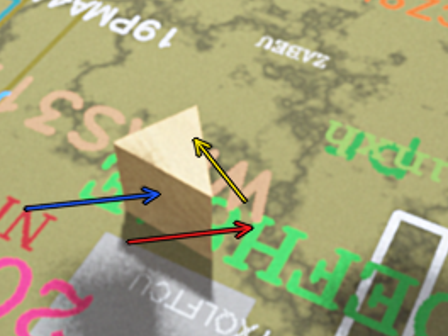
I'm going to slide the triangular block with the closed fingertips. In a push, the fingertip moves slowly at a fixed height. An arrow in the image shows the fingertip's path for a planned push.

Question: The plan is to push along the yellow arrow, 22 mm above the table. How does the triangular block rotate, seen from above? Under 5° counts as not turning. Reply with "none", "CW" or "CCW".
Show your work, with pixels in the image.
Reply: The push goes from [244, 200] to [195, 140].
In the image, it goes mostly up.
The center of mass is at [176, 182]. Projected to the push's height, it's at [175, 174].
The push's line passes right of the center of mass.
Pushing up, right of the center of mass, turns it counterclockwise.
Answer: CCW
